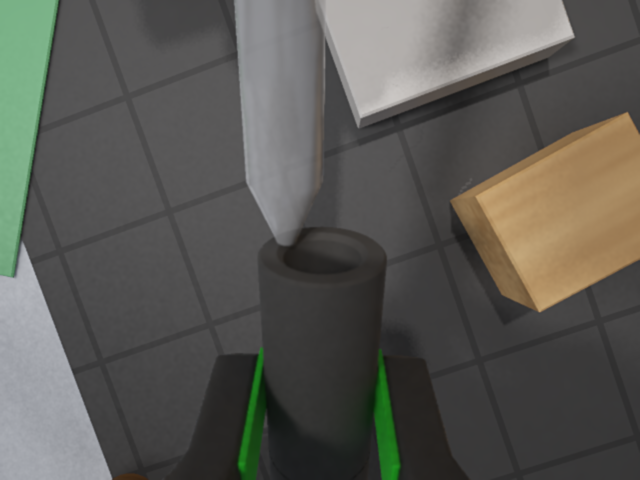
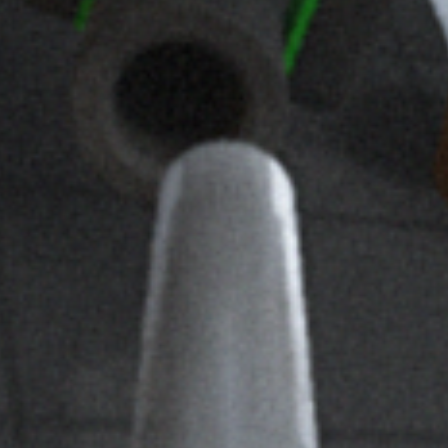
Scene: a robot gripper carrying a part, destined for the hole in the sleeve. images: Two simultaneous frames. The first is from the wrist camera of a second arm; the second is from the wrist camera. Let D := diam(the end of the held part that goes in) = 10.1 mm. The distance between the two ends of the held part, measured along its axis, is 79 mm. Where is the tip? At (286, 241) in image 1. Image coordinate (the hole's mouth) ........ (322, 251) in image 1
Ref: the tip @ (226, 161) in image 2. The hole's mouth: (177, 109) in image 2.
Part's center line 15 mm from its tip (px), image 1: (283, 134)
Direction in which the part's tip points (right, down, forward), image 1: [-0.01, 0.90, 0.43]
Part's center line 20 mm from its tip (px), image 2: (225, 266)
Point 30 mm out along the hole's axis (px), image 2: (163, 270)
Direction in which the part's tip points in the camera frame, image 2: [-0.02, -0.35, 0.94]
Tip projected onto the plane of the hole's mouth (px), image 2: (226, 160)
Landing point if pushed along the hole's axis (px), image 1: (286, 242)

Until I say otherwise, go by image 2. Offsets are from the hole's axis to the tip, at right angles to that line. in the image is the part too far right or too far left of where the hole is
too far right

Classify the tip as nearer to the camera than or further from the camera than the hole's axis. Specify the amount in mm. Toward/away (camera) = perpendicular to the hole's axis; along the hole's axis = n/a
4 mm further

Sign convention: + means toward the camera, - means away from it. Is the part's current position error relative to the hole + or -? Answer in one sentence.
The error is -.

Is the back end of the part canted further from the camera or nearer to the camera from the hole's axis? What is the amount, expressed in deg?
0 degrees

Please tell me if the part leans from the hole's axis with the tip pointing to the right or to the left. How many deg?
0 degrees
